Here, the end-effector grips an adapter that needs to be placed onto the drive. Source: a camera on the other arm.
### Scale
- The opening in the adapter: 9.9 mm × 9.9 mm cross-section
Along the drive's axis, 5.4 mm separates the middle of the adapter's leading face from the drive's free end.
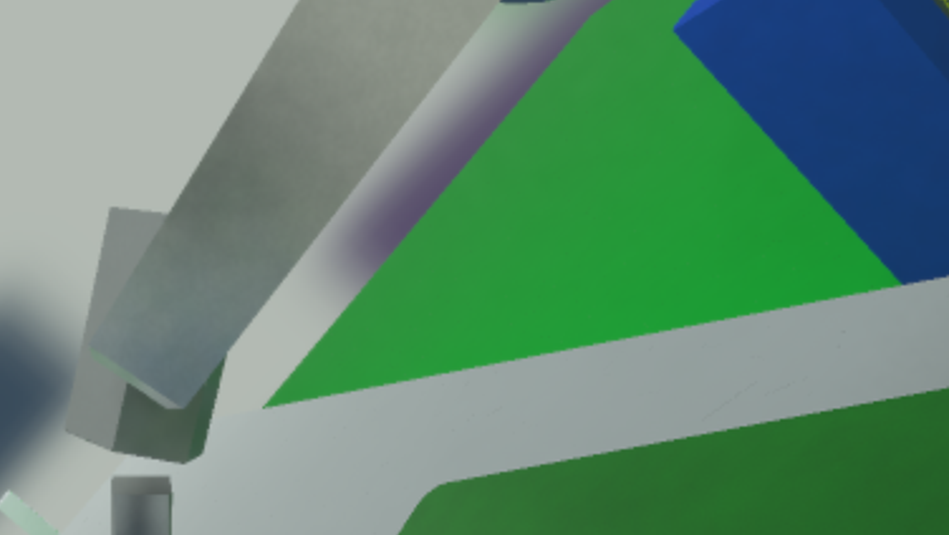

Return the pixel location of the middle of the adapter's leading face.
x=134, y=443
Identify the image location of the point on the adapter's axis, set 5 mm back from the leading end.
x=141, y=414
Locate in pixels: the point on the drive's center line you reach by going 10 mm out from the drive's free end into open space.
x=141, y=423
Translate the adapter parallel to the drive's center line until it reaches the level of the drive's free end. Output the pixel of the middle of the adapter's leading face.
x=134, y=475
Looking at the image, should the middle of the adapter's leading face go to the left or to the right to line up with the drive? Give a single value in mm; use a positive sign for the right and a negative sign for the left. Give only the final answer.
1.0
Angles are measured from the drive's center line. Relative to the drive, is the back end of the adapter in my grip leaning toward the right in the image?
Yes
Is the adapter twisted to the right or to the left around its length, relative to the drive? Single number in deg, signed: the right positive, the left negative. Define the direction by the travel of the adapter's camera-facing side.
-17.9
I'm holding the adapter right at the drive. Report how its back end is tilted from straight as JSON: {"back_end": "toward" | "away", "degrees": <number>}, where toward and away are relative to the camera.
{"back_end": "away", "degrees": 5.5}
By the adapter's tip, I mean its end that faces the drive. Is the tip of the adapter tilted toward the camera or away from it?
toward
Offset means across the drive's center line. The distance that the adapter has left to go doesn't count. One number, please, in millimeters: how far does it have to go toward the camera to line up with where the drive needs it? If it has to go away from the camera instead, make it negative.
+4.7 mm
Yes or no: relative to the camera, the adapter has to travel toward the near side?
Yes
